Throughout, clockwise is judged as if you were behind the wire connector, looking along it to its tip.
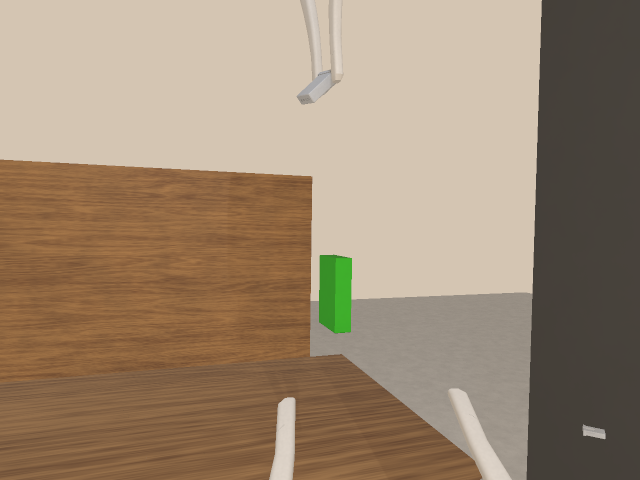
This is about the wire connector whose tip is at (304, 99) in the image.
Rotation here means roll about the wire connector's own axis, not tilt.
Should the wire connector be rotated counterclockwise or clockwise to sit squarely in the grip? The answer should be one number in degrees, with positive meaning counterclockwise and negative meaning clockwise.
-13

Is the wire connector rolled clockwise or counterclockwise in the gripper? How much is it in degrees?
Counterclockwise, 13°
